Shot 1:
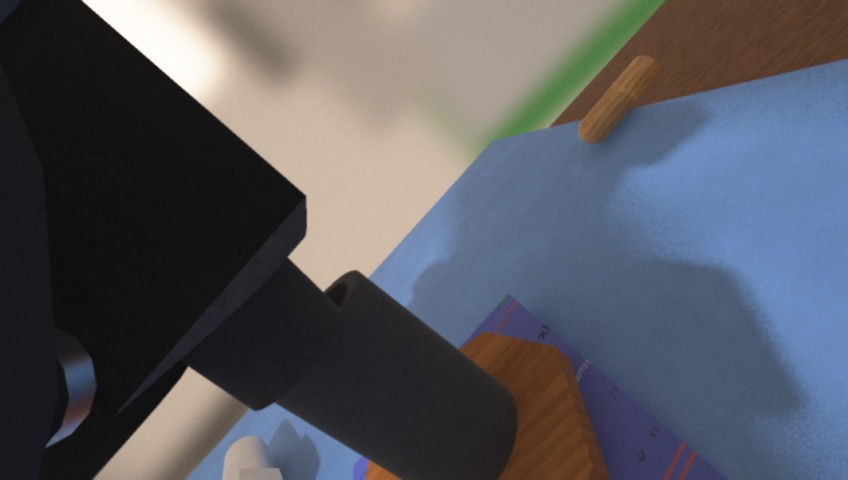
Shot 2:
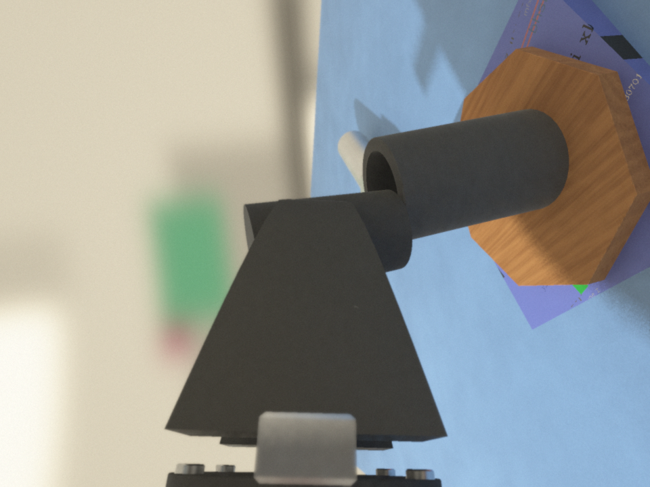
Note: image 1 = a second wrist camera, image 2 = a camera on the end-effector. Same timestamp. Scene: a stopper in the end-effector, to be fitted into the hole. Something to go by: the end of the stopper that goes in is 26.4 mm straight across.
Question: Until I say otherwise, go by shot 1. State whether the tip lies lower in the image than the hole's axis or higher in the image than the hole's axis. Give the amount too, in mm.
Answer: Lower, 6.2 mm
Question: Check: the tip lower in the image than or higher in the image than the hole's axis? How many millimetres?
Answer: Lower, 6.2 mm
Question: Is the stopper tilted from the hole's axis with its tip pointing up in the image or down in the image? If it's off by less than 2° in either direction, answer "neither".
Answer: Down
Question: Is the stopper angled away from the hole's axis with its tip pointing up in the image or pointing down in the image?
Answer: Down
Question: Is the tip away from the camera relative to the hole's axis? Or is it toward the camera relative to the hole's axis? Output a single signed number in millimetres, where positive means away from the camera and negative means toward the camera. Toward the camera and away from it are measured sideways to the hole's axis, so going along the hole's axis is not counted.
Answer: -12.4
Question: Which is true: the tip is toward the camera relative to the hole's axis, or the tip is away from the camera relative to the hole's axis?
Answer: Toward
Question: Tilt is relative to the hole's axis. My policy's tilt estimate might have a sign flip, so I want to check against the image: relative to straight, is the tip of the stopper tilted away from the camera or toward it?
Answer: The tip is tilted away from the camera.
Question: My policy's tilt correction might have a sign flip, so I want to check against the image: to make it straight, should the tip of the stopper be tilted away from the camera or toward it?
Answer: The tip should be tilted toward the camera.
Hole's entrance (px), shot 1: x=310, y=327
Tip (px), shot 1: x=297, y=354
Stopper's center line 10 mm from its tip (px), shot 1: x=259, y=323
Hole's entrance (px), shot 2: x=381, y=192
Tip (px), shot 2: x=391, y=229
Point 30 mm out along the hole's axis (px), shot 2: x=291, y=211
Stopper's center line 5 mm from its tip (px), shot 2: x=377, y=232
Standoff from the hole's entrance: 1.5 mm
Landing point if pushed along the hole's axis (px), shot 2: x=396, y=228
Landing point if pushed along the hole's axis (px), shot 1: x=303, y=358
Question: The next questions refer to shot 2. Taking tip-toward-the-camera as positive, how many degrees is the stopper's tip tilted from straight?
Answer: -5 degrees
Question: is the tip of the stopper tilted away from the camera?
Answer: yes
